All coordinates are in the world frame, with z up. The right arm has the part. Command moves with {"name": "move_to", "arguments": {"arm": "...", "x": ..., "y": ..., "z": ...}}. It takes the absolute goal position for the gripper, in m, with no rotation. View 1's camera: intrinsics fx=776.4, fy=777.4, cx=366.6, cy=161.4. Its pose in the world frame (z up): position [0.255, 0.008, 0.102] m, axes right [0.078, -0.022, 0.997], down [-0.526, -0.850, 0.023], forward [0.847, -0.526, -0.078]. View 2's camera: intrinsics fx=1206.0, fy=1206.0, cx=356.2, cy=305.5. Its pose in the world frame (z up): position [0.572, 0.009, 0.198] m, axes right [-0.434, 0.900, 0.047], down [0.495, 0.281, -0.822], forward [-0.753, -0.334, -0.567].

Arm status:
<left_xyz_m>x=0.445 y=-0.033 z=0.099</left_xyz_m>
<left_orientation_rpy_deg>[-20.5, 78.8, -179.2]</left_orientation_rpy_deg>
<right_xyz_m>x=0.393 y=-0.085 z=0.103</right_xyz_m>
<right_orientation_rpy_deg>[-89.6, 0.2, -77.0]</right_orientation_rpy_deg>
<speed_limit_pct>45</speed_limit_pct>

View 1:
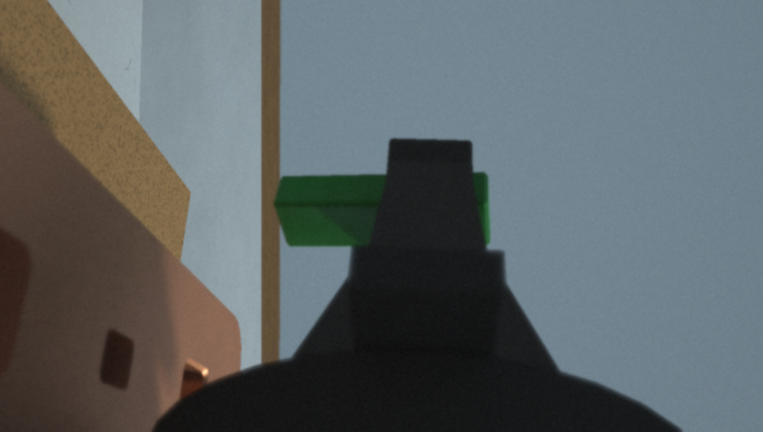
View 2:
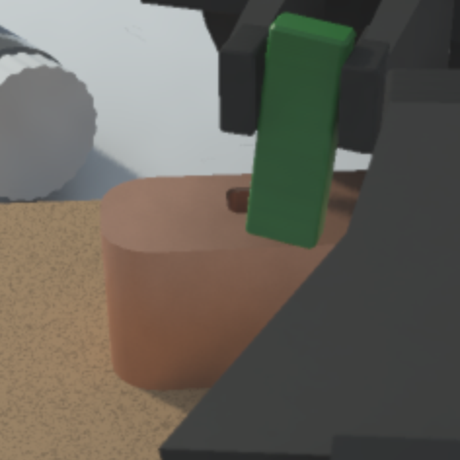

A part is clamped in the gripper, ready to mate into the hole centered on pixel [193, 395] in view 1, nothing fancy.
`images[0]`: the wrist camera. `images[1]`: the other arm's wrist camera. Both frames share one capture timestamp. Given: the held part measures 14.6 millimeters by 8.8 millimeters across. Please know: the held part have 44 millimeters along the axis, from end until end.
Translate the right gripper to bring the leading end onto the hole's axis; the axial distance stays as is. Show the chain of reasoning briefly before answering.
Now at x=0.393 y=-0.085 z=0.103
Move by x=-0.032 y=-0.022 z=0.000
x: 0.393 - 0.032 = 0.361
y: -0.085 - 0.022 = -0.107
z: 0.103 + 0.000 = 0.103
Answer: {"name": "move_to", "arguments": {"arm": "right", "x": 0.361, "y": -0.107, "z": 0.103}}
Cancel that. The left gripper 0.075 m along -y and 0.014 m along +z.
{"name": "move_to", "arguments": {"arm": "left", "x": 0.445, "y": -0.108, "z": 0.113}}
